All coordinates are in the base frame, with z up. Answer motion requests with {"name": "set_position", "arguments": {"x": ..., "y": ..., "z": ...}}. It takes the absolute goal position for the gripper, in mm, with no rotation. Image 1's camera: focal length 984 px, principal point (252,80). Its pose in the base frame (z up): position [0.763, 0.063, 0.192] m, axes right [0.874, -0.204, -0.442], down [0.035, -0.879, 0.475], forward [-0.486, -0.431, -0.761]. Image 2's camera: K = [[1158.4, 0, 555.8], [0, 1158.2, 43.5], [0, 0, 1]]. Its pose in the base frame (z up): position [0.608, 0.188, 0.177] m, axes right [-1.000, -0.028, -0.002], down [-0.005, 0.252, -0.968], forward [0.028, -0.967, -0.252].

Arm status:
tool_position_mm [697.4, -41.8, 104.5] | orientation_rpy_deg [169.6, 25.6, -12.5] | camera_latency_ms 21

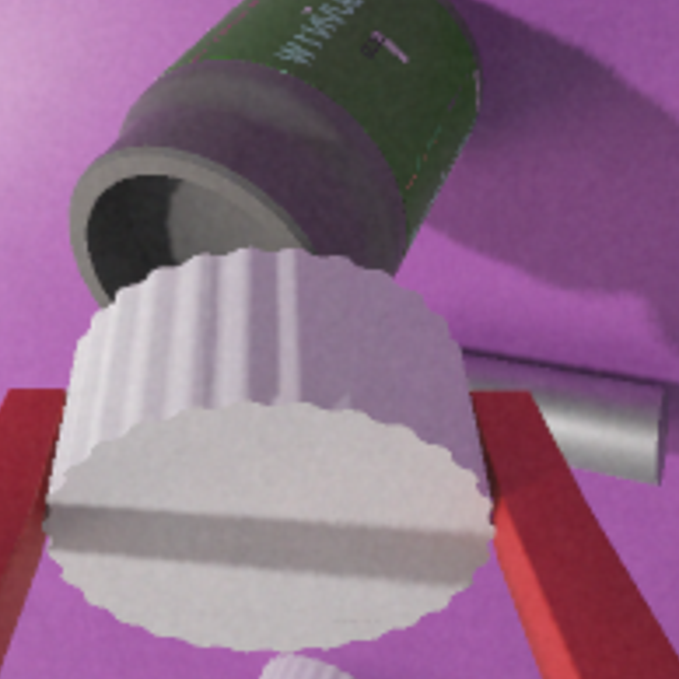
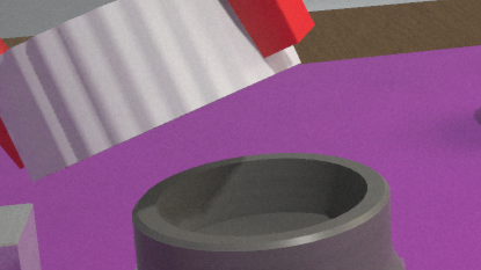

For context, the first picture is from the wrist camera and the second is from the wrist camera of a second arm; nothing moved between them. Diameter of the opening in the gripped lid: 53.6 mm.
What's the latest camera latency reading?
21 ms

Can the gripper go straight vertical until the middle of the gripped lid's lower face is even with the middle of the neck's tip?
{"name": "set_position", "arguments": {"x": 697.4, "y": -41.8, "z": 90.4}}

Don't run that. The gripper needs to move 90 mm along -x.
{"name": "set_position", "arguments": {"x": 607.4, "y": -41.8, "z": 104.5}}
